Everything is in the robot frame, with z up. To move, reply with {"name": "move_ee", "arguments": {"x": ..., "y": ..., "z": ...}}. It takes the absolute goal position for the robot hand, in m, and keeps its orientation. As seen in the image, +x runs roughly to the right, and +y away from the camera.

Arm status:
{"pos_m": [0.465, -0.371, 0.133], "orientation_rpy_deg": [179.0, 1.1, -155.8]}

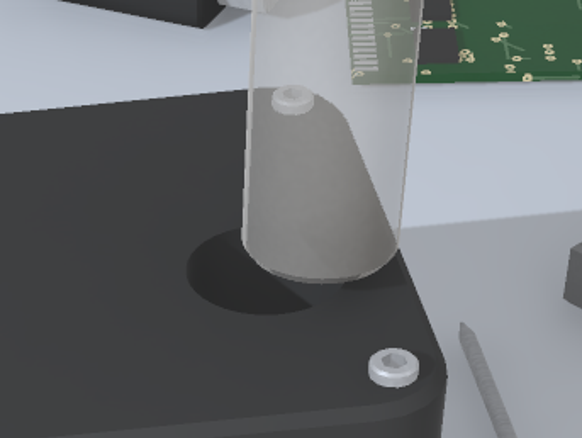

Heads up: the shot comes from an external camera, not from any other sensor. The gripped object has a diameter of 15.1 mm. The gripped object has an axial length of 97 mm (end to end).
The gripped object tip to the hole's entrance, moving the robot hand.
{"name": "move_ee", "arguments": {"x": 0.460, "y": -0.371, "z": 0.131}}

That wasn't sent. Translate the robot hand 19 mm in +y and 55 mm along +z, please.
{"name": "move_ee", "arguments": {"x": 0.465, "y": -0.352, "z": 0.188}}
